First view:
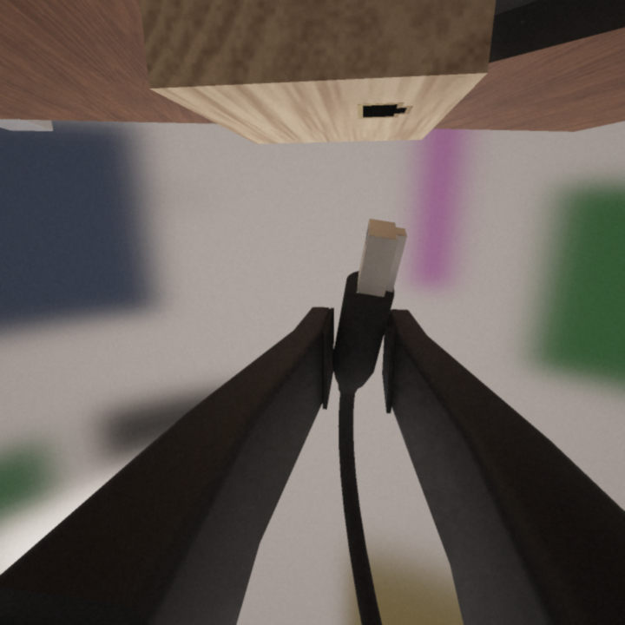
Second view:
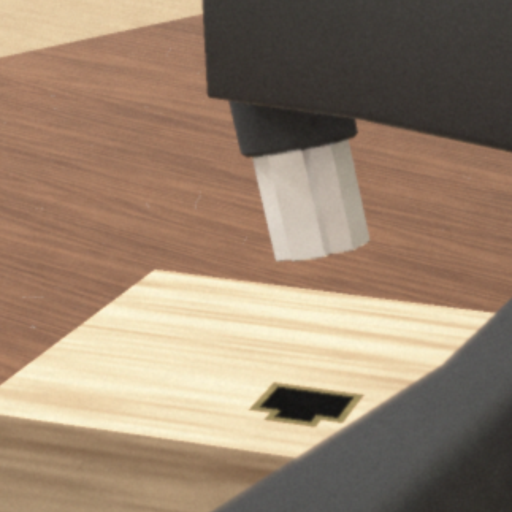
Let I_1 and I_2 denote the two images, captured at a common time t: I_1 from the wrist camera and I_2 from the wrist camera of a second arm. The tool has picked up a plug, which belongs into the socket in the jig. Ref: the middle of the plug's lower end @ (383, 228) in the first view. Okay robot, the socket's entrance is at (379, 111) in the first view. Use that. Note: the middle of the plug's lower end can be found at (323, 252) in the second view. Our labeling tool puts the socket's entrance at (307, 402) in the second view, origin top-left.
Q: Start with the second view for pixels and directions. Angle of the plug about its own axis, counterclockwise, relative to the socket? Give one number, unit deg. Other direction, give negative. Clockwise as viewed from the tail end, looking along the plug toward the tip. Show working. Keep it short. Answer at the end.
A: Across its tip, its midline runs from (286, 257) to (362, 246)
Matched to the socket, that would run from (286, 257) to (362, 246)
So it's rolled about 0°
So: 0

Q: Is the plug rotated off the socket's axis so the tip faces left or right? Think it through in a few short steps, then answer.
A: Tip at (323, 252)
10 mm back along its center line: (308, 182)
If it were straight, that would be at (322, 184)
The difference has a component of 14.0 px left
At about 7.39 px/mm, that's 14.0 / 7.39 = 1.9 mm
Its tail end leans asin(1.9 / 10) = 11° that way, so its tip points right
So: Right

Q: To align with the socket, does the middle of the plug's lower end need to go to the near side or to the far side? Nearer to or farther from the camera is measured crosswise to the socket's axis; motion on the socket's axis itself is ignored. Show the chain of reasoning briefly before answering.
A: The second view: tip at (323, 252), socket at (307, 402)
The first view: tip at (383, 228), socket at (379, 111)
Let g be the gap along the axis, d the offset away from the second view's camera, and s the offset to the right in the second view
s ≈ 2.9 mm
In the second view it looks 21.0 mm out along the axis: 0.89 g + 0.46 d = 21.0
In the first view it looks 2.0 mm across the axis (right is positive): -0.94 d - 0.34 s = 2.0
Solving: g = 25.2 mm, d = -3.2 mm
So: Far side

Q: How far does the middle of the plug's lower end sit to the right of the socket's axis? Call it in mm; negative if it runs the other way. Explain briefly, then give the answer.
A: Tip at (323, 252), socket at (307, 402)
Gap along the axis ≈ 25.3 mm
Pushed straight in, it lands at (327, 411)
Its miss has a component of 19.8 px right
Scale that way ≈ 6.87 px/mm
Offset = 19.8 / 6.87 = 2.9 mm
So: +2.9

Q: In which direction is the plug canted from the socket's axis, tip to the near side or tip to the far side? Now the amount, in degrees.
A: 14° to the near side

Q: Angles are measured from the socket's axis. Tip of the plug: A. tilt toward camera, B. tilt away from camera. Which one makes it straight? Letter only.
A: B

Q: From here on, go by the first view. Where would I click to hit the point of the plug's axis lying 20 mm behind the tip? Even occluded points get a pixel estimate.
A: (366, 301)

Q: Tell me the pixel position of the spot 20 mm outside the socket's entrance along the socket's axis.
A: (375, 204)

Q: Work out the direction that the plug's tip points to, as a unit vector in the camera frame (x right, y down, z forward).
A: [0.11, -0.83, -0.54]

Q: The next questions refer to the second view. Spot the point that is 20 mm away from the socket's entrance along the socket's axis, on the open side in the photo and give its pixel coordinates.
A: (303, 279)

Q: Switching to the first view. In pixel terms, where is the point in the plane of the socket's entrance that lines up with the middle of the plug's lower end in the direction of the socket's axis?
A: (388, 106)

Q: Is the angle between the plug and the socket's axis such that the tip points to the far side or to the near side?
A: Near side

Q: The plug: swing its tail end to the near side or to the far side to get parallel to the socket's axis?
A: Near side
